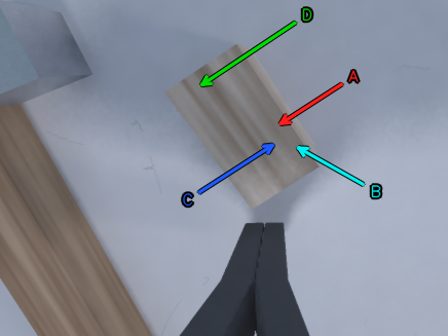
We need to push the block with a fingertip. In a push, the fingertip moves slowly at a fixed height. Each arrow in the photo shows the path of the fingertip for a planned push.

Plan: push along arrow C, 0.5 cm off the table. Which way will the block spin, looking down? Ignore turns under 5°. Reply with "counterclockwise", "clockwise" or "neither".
counterclockwise
